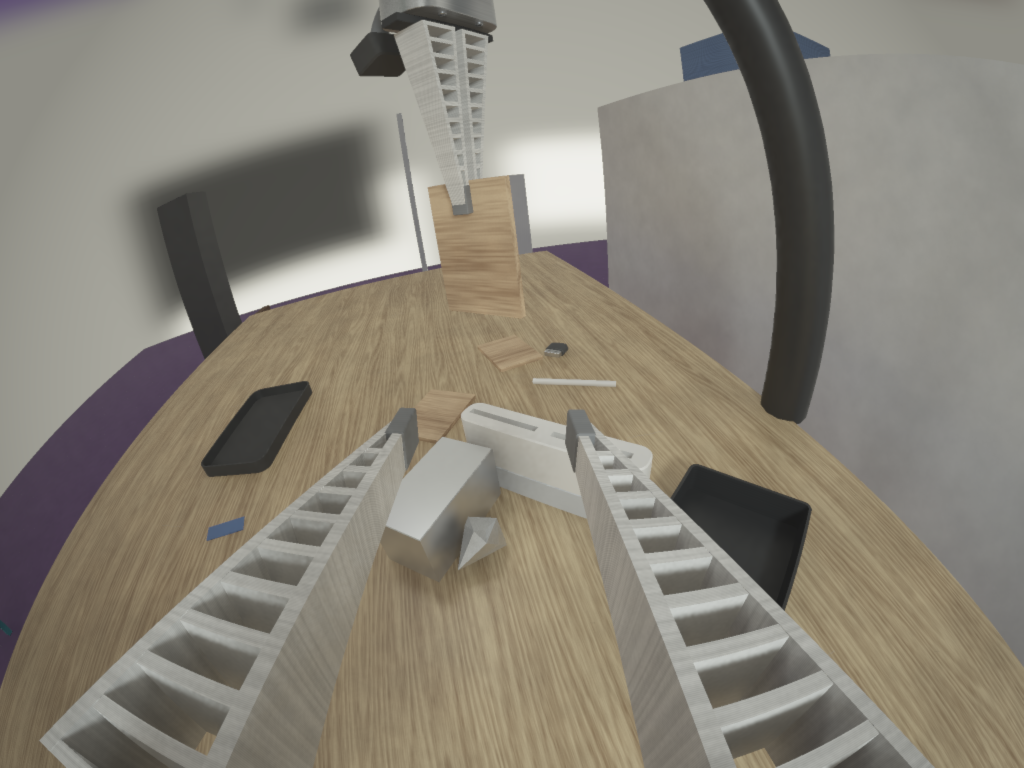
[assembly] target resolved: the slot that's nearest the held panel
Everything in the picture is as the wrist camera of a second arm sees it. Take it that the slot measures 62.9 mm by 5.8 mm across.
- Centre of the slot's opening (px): [502, 419]
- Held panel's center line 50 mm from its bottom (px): [474, 241]
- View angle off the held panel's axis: 71°
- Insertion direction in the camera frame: [0.11, 0.86, 0.50]
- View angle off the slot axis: 55°
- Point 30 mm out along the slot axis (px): [497, 387]
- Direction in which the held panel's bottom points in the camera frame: [0.12, 0.86, 0.50]
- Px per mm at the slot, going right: 1.3
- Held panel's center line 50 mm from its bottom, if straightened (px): [474, 241]
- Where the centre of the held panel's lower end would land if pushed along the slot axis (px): [501, 419]
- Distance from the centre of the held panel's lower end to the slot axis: 0.3 mm
